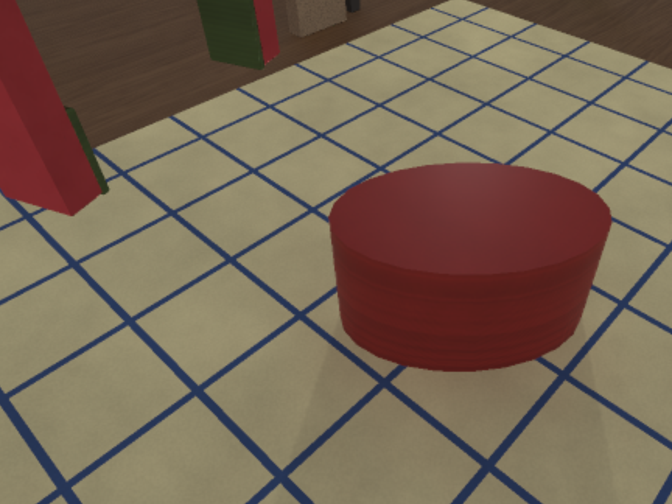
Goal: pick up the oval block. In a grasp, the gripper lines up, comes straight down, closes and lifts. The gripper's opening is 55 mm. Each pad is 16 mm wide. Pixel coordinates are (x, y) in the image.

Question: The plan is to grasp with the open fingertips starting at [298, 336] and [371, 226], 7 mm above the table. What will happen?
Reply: A finger catches its edge, and pushes it aside.
